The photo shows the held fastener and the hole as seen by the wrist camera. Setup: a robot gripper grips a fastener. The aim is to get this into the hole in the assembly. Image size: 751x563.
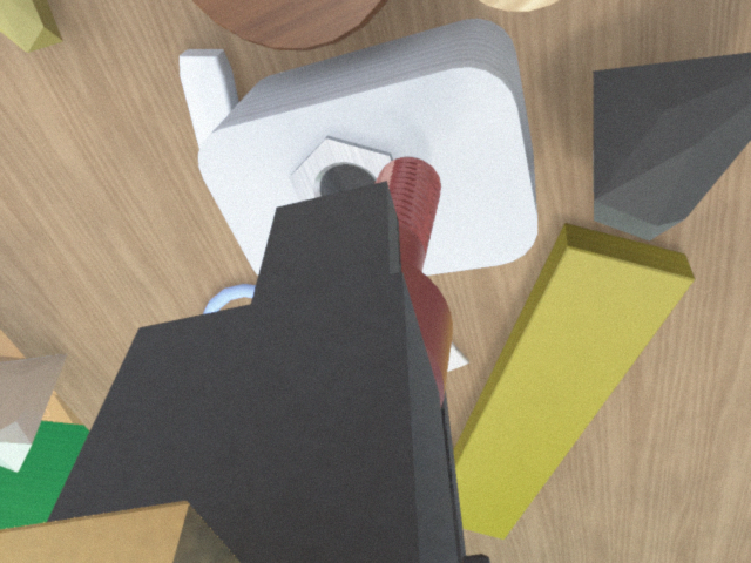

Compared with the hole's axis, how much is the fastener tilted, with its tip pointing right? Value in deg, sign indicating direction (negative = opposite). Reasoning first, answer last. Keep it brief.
Tip at (409, 185)
10 mm back along its center line: (403, 205)
If it were straight, that would be at (403, 207)
The difference has a component of 1.4 px left
At about 4.37 px/mm, that's 1.4 / 4.37 = 0.3 mm
Its rear end leans asin(0.3 / 10) = 2° that way, so its tip points right
So: 2

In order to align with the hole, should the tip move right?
No

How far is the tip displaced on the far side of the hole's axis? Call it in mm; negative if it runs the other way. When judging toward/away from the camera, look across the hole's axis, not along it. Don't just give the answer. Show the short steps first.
Tip at (409, 185), hole at (348, 194)
Gap along the axis ≈ 8.6 mm
Pushed straight in, it lands at (414, 168)
Its miss has a component of 47.3 px closer to the camera
Scale that way ≈ 3.33 px/mm
Offset = 47.3 / 3.33 = 14.2 mm
So: -14.2

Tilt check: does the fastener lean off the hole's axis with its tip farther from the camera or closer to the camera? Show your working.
If it were straight, the fastener would be seen about 31° from end-on
It's seen about 28° from end-on
Its rear end leans 31 - 28 = 3° closer to the camera, so its tip points farther from the camera
So: Farther

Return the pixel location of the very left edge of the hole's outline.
(319, 184)

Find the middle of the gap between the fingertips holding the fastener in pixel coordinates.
(370, 302)

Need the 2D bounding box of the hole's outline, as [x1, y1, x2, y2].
[318, 167, 378, 220]

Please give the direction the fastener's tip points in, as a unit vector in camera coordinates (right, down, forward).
[0.19, -0.58, 0.79]

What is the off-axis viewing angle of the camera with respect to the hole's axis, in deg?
33
